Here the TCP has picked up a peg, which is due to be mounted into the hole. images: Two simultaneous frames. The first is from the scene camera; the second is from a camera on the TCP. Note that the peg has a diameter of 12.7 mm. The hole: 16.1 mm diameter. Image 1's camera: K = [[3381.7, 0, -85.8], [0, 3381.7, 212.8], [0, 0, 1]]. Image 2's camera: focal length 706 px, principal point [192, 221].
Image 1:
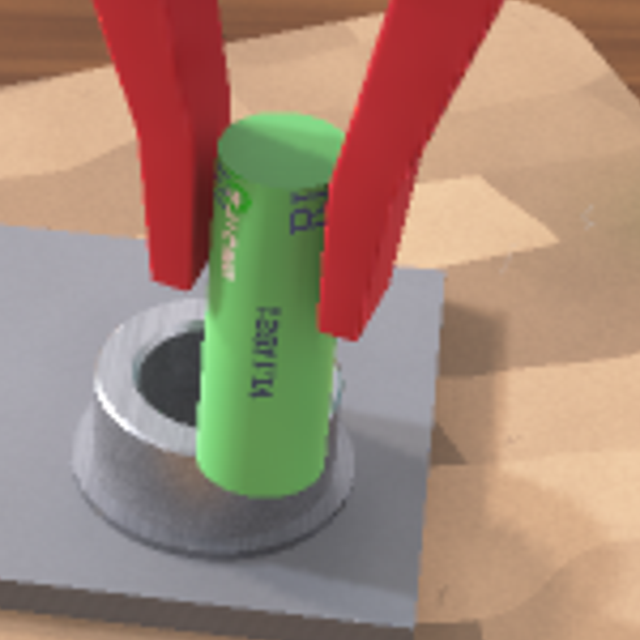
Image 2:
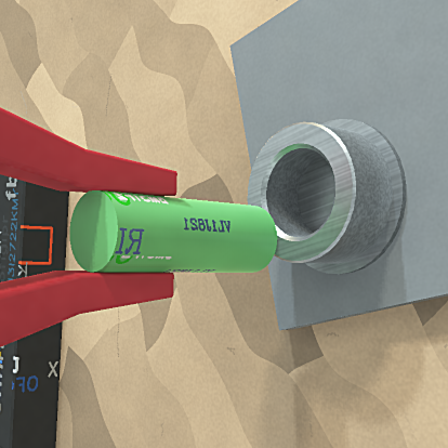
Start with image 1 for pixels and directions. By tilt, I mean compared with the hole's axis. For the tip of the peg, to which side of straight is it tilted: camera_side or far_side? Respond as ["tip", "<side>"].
["tip", "camera_side"]

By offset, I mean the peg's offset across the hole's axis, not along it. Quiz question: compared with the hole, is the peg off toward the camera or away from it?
Toward it
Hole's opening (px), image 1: [218, 373]
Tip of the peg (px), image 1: [260, 456]
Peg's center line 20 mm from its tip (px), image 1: [273, 293]
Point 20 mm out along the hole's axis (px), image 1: [228, 219]
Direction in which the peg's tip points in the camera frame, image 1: [-0.01, 0.82, 0.58]
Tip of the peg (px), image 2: [251, 239]
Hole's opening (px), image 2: [296, 192]
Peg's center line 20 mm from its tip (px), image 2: [172, 235]
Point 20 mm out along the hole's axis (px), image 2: [214, 183]
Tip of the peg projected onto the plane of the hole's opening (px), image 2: [253, 239]
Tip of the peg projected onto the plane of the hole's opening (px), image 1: [260, 459]
